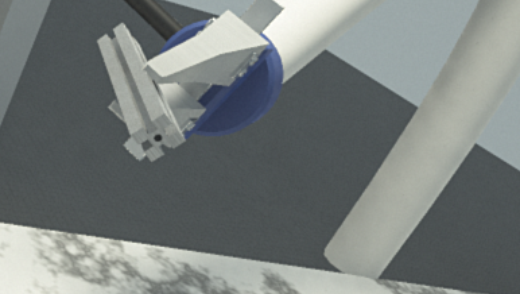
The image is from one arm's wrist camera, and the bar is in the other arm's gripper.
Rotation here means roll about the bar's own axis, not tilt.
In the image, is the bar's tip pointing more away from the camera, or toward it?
Toward
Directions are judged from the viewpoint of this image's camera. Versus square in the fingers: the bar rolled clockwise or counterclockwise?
Clockwise
